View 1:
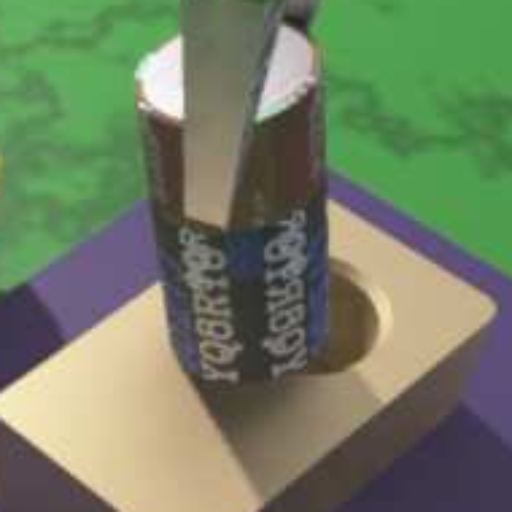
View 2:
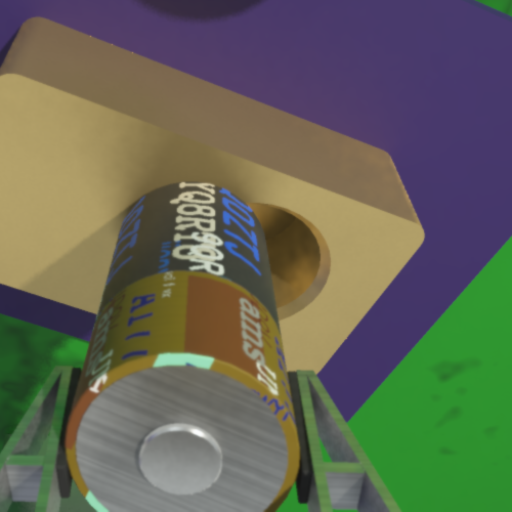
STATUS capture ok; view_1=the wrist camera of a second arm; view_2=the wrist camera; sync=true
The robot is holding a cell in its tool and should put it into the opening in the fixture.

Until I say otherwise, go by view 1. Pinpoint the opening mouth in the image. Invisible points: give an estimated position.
(302, 310)

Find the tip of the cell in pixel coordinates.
(249, 327)

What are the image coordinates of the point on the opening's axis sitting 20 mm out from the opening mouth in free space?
(322, 238)

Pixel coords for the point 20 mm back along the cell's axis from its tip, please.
(242, 252)

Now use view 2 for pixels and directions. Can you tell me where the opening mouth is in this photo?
(248, 267)

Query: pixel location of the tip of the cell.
(191, 250)

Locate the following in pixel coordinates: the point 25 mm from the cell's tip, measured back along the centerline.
(188, 312)

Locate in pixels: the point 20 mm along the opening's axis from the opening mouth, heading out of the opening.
(255, 334)

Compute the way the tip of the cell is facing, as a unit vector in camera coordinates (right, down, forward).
[0.07, -0.30, 0.95]

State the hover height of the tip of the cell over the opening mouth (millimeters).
3.7 mm

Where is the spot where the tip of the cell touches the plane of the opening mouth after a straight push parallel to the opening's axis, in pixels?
(191, 239)

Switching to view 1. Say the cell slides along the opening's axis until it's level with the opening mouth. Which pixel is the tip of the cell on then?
(246, 340)

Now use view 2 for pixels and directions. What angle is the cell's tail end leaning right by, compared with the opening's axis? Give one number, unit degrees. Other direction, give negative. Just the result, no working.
-1

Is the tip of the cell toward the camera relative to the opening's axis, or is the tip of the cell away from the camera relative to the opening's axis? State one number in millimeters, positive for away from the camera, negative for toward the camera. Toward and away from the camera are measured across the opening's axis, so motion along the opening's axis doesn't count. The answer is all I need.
-9.4

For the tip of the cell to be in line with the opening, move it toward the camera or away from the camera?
Away

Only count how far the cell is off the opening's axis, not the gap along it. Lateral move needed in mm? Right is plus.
12.6 mm

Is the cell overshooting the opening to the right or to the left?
left

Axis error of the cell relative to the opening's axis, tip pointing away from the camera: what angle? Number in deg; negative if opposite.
13

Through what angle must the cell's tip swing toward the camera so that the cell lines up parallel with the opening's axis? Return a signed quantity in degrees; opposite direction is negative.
13
